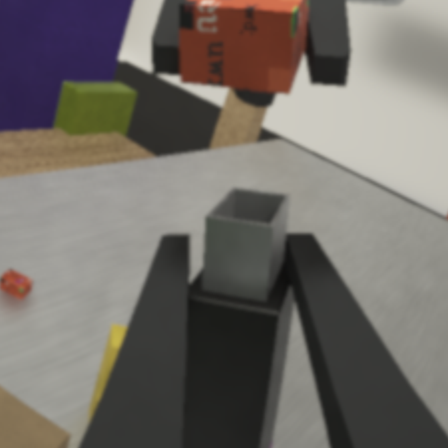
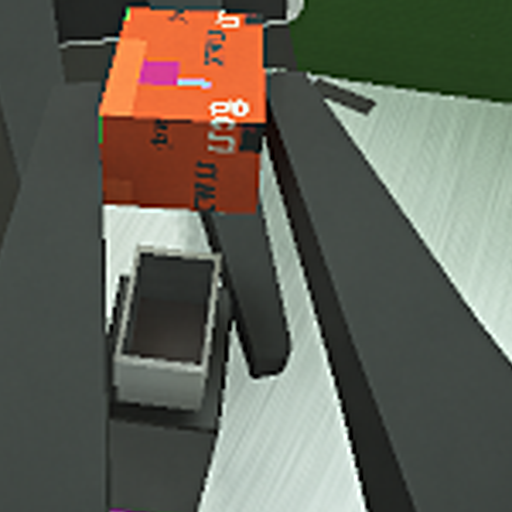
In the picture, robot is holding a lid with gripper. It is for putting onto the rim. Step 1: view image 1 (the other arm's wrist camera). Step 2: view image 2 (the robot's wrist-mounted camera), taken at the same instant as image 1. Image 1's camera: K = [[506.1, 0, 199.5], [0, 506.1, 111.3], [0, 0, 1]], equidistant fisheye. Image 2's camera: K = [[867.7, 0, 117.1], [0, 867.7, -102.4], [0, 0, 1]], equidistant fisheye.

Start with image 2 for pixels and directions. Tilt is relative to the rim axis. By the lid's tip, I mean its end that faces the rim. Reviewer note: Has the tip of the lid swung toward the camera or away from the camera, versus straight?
The tip has swung 16° toward the camera.

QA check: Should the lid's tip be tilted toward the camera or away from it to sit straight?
The tip should be tilted 16° away from the camera.

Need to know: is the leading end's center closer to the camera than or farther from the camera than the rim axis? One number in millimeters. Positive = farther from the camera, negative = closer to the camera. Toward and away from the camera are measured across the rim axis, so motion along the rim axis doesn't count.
9.0

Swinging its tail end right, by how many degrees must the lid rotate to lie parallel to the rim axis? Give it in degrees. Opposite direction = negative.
1

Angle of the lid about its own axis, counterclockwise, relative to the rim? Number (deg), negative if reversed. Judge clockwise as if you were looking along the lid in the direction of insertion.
2

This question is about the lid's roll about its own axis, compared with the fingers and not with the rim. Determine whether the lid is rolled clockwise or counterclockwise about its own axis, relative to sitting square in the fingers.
Clockwise
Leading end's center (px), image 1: [249, 64]
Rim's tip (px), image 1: [251, 205]
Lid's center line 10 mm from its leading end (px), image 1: [251, 16]
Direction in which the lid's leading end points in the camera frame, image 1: [0.01, 0.91, 0.42]
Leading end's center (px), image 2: [186, 147]
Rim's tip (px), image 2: [169, 306]
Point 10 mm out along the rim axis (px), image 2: [171, 278]
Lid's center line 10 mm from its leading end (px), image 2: [188, 90]
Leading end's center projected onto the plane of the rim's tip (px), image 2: [178, 261]
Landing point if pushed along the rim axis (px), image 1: [240, 217]
